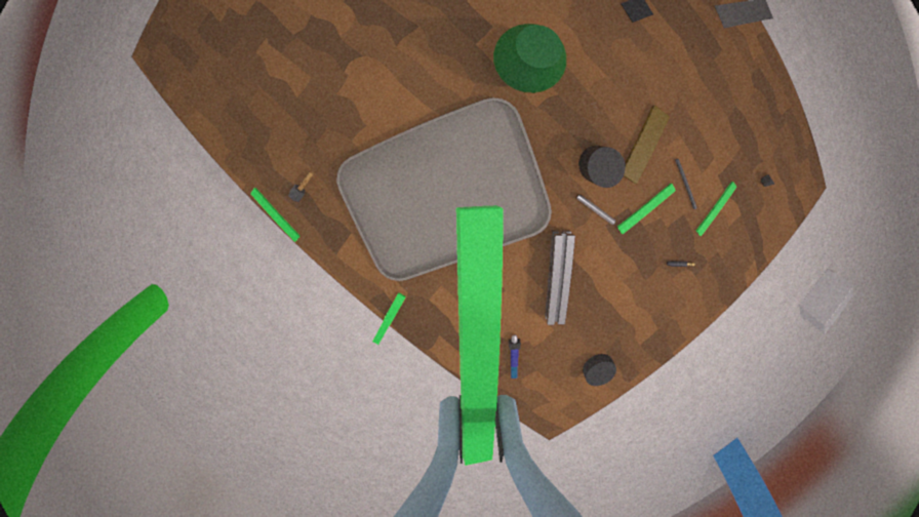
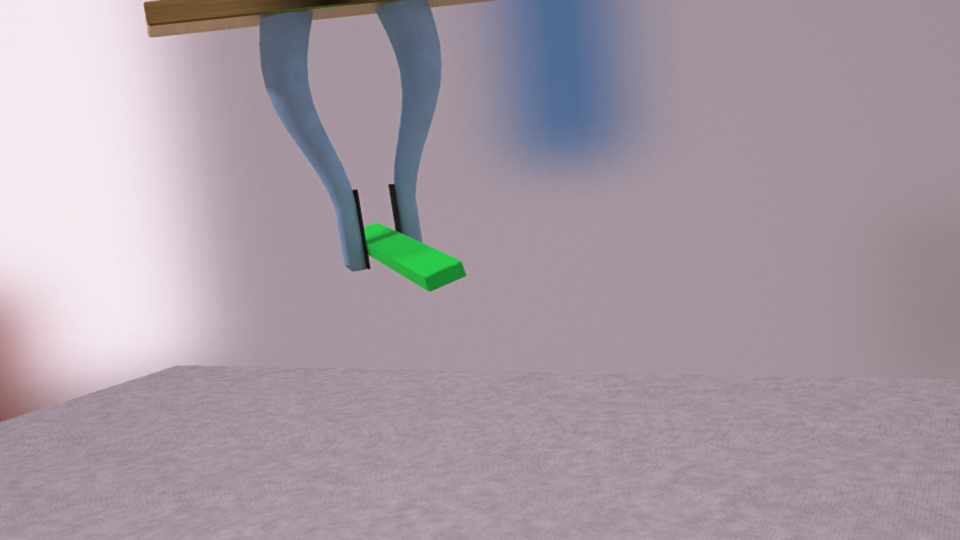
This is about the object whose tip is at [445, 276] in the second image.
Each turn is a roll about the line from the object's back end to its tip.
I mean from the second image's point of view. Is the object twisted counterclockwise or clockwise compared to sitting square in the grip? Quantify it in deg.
12 deg counterclockwise

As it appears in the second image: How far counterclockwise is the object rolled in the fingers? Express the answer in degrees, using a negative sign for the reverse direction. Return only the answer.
+12
